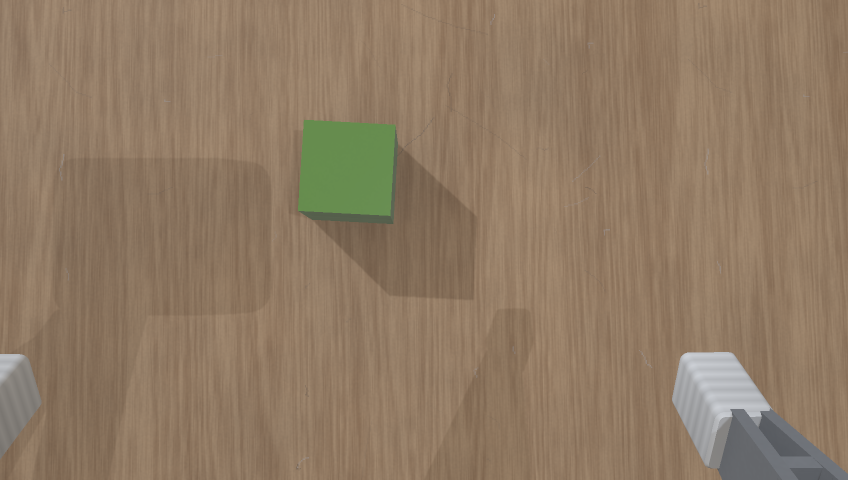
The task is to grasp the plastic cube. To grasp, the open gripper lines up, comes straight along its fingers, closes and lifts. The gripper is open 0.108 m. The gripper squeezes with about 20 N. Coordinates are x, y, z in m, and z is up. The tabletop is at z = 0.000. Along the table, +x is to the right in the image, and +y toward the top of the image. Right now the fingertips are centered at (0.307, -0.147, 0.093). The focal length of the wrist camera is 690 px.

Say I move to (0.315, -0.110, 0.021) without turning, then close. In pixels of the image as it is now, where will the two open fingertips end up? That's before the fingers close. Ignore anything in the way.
(216, 207) and (604, 207)

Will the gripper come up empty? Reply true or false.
true

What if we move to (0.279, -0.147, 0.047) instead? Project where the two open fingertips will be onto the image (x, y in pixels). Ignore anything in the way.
(26, 352) and (485, 351)

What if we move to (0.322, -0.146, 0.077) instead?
(164, 358) and (720, 356)

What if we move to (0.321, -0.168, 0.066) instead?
(176, 463) and (695, 460)

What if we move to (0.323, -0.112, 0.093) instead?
(140, 170) and (760, 170)
